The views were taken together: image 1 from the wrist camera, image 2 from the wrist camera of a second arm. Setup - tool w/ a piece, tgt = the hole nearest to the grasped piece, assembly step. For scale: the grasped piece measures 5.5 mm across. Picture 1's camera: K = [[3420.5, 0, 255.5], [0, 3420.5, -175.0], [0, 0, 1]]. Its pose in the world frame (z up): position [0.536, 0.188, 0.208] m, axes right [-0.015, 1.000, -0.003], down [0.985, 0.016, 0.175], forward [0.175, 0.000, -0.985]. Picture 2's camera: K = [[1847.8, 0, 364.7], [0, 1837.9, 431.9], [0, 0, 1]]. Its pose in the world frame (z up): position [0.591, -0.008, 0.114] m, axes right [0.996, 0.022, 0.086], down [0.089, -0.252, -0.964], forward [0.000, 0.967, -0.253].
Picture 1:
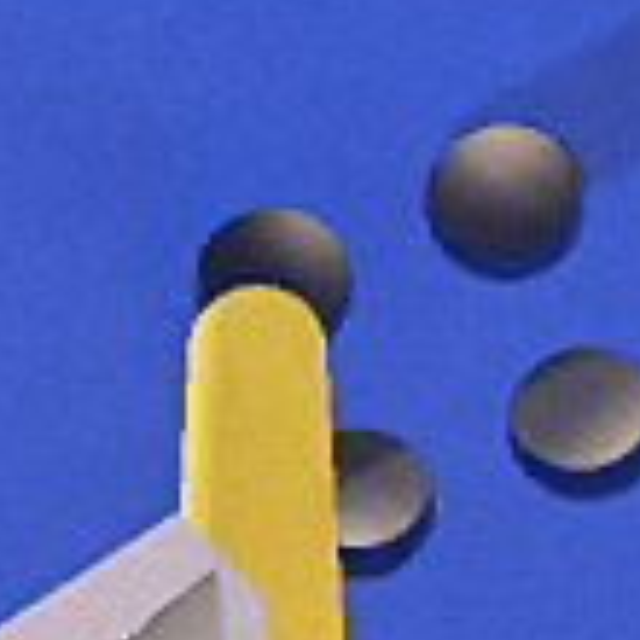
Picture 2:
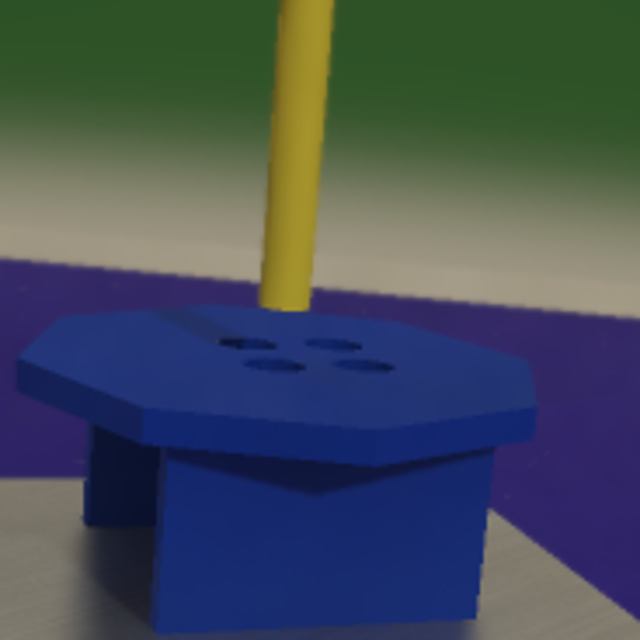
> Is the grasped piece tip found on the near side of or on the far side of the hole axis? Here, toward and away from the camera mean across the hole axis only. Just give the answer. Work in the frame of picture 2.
Near side

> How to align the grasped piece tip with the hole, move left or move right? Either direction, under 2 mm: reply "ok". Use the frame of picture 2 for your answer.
ok
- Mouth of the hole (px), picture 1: [274, 285]
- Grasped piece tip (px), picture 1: [257, 351]
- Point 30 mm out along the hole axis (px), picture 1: [276, 559]
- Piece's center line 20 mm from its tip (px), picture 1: [257, 538]
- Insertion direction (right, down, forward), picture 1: [0.00, -0.17, 0.98]
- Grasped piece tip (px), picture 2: [284, 305]
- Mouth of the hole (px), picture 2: [274, 364]
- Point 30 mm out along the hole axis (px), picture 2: [295, 87]
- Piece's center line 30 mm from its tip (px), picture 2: [305, 23]
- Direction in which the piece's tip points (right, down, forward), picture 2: [-0.08, 0.96, 0.25]
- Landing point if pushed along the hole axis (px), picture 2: [279, 366]
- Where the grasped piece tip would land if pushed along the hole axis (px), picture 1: [258, 299]
